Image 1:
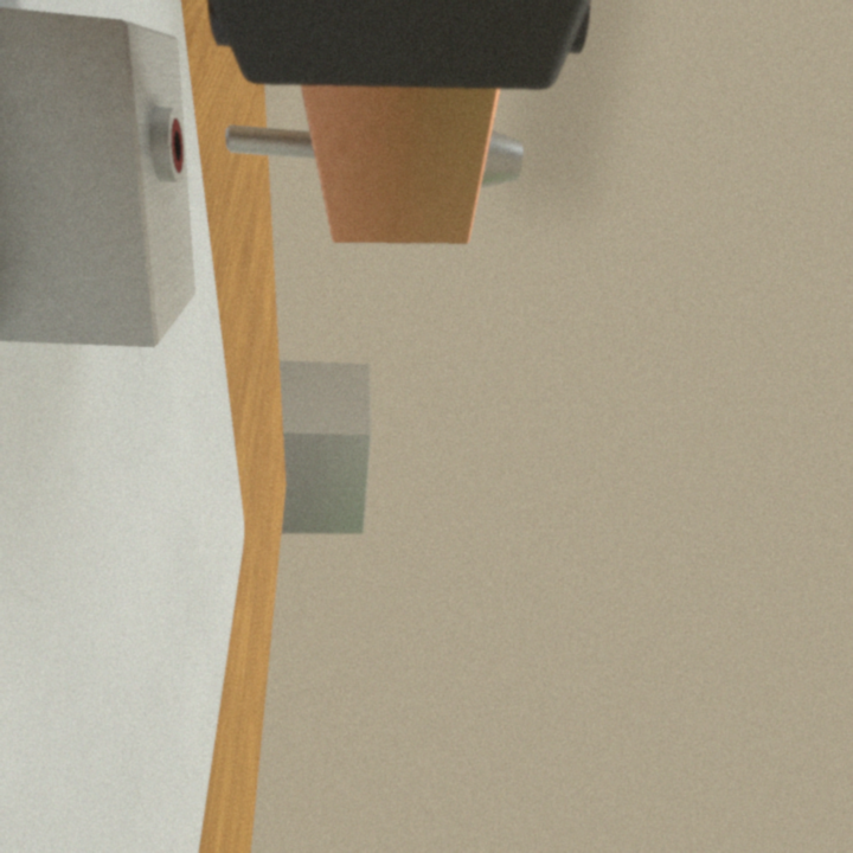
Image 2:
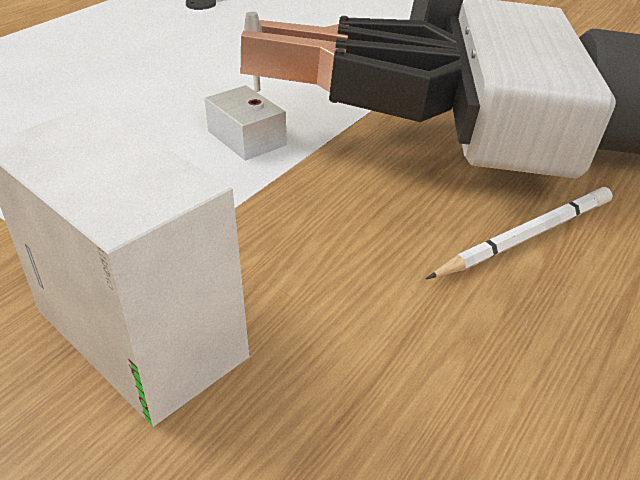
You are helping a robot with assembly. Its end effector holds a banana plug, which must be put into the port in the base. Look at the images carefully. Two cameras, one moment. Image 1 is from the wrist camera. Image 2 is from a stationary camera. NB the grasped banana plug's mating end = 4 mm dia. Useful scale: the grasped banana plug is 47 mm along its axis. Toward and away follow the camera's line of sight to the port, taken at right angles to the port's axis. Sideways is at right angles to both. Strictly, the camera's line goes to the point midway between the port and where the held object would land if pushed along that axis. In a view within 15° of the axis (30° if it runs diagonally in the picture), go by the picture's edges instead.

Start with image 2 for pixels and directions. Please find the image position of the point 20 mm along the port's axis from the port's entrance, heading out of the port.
[252, 71]

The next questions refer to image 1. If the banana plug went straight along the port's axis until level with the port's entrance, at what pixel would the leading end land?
[174, 134]

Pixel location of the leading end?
[226, 138]

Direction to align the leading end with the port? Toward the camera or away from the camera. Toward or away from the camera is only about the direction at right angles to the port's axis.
away

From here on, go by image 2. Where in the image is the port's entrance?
[254, 102]

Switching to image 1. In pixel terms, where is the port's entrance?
[177, 146]

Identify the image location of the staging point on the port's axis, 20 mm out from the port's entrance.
[306, 156]

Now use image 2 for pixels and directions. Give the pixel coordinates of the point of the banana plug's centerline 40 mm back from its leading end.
[252, 25]

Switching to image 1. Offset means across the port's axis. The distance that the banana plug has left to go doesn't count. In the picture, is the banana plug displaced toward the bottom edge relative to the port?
No

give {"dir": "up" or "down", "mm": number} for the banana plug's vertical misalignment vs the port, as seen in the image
{"dir": "up", "mm": 2}

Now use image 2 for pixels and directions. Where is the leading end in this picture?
[257, 90]

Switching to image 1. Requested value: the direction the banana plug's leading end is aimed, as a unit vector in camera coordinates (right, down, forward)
[-0.99, -0.02, -0.14]

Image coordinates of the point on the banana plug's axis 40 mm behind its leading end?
[478, 158]

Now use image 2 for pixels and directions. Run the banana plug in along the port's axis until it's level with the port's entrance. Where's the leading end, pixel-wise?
[258, 102]
